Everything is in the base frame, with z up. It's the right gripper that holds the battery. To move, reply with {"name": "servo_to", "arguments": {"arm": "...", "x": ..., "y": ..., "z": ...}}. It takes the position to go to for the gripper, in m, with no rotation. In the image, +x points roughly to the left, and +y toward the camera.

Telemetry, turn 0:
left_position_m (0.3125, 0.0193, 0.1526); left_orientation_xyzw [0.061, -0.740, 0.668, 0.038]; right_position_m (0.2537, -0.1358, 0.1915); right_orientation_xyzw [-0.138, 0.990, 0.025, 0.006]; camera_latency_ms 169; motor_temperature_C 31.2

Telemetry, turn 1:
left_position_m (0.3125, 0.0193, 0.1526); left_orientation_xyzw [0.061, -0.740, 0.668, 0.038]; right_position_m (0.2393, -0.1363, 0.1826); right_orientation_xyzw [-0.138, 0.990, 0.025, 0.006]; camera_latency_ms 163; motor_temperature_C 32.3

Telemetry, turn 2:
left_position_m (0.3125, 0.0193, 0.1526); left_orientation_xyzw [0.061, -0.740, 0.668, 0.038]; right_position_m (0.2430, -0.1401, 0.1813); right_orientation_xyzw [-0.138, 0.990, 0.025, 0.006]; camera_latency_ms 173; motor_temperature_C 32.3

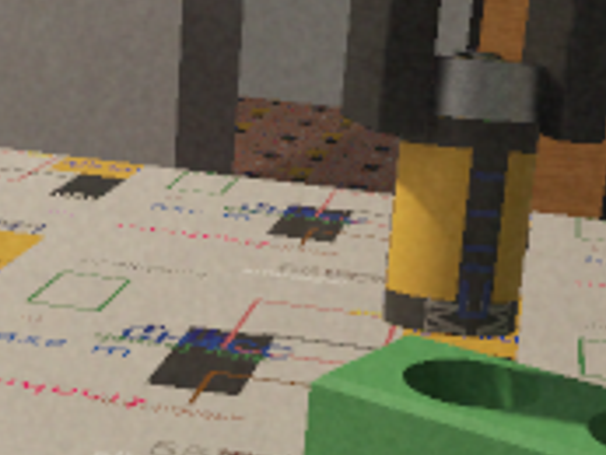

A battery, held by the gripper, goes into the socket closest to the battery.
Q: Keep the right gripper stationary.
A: {"name": "servo_to", "arguments": {"arm": "right", "x": 0.2430, "y": -0.1401, "z": 0.1813}}
